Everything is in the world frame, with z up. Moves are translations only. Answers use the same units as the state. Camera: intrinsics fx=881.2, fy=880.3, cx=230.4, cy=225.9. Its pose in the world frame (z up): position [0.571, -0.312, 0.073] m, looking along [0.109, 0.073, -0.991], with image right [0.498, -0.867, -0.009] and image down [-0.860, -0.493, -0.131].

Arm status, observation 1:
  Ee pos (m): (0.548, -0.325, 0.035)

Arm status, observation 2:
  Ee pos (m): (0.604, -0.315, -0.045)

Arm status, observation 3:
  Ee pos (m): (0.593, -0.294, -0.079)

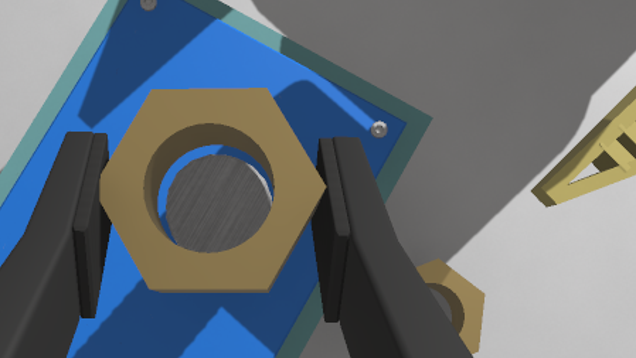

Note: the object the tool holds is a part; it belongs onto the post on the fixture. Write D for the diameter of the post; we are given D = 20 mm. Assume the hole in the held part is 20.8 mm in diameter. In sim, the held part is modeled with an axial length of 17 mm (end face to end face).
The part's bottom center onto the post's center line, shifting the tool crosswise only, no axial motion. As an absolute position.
(0.593, -0.294, -0.079)
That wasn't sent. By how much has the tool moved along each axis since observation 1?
(0.045, 0.031, -0.114)
